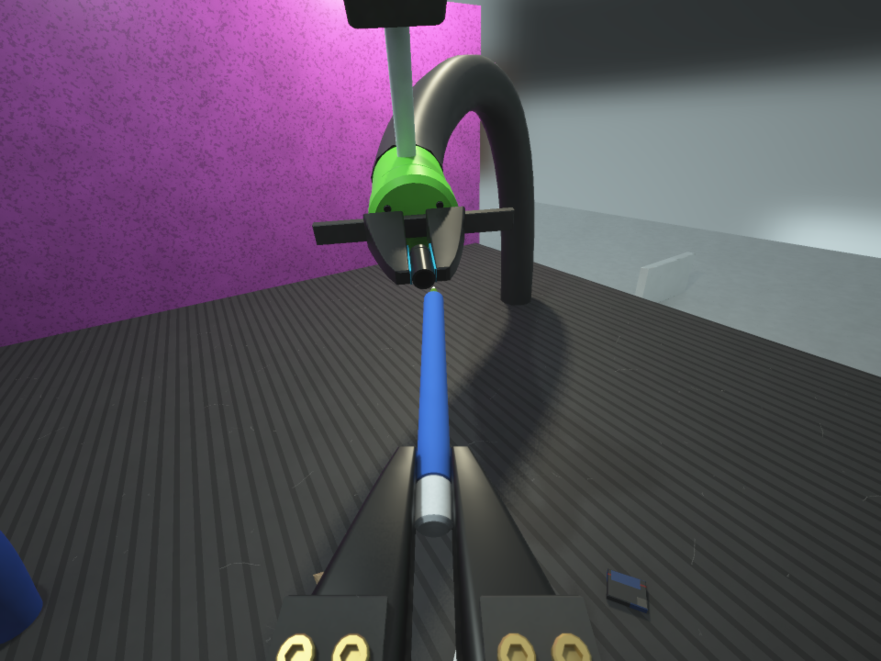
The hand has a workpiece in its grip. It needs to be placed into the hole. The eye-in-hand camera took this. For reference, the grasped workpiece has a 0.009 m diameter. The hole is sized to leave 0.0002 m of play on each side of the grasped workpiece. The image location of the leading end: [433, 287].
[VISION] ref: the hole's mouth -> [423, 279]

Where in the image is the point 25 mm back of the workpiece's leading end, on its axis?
[433, 314]

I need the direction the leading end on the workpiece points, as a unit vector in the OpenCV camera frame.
[0.00, -0.57, 0.82]

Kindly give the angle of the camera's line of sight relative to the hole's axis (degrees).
31.1

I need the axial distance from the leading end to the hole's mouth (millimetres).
14.0

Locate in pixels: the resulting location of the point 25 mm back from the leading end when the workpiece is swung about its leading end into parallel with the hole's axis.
[439, 318]

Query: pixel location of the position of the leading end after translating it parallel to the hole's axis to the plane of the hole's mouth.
[430, 273]

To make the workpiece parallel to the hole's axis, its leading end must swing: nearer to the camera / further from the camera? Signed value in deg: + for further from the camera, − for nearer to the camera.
-5.2

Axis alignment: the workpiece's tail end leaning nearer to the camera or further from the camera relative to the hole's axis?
Nearer

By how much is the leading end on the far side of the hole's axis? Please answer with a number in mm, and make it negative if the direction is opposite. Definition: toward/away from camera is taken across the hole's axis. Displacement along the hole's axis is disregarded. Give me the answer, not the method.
-2.9

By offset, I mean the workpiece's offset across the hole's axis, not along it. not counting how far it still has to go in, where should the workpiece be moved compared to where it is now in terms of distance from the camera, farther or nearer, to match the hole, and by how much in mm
farther, 2.9 mm

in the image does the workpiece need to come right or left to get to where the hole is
left

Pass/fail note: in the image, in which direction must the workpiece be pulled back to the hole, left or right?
Left

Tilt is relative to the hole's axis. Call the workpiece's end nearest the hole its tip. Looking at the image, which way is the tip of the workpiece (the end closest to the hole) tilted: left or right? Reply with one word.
right

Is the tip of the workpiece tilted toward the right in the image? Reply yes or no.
yes

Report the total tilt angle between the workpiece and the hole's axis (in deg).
7.4
